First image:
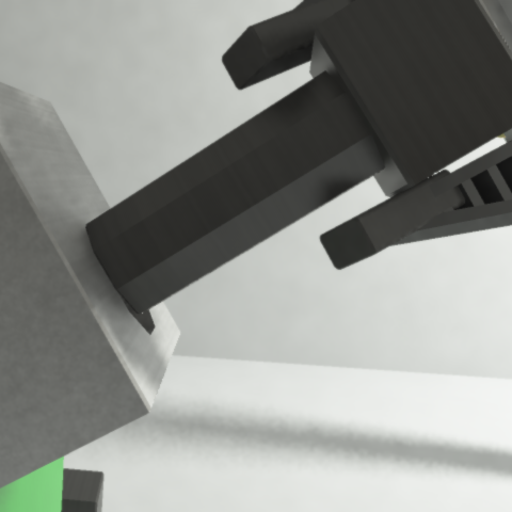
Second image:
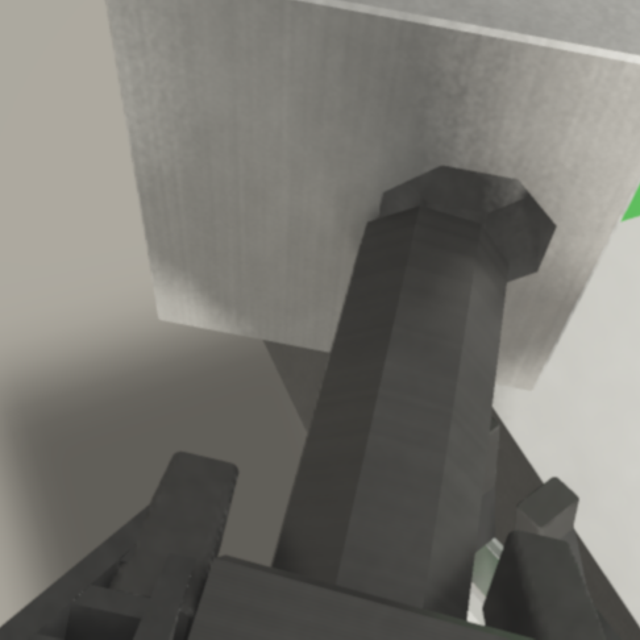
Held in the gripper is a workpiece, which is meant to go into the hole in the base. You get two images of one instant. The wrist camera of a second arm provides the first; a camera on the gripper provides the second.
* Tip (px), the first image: (114, 269)
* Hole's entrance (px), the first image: (125, 281)
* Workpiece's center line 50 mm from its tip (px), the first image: (295, 158)
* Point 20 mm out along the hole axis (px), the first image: (193, 243)
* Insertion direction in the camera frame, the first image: [-0.85, 0.47, 0.25]
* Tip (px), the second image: (430, 259)
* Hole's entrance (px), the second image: (462, 233)
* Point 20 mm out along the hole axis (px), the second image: (450, 329)
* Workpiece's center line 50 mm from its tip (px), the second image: (377, 529)
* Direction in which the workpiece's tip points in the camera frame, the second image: [0.19, -0.75, 0.63]
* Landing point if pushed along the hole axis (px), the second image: (431, 256)
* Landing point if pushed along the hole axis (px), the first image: (112, 271)
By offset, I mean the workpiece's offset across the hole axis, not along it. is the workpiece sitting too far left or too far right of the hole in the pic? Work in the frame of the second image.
too far left
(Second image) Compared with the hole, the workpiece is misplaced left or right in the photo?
Left
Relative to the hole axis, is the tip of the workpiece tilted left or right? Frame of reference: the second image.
Right
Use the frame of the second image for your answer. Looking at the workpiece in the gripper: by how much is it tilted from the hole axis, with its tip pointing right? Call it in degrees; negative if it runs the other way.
2.2
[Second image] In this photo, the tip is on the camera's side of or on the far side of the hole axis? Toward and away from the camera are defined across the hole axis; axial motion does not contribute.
Far side
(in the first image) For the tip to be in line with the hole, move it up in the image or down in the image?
Down
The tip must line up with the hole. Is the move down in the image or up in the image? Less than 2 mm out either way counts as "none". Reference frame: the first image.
Down
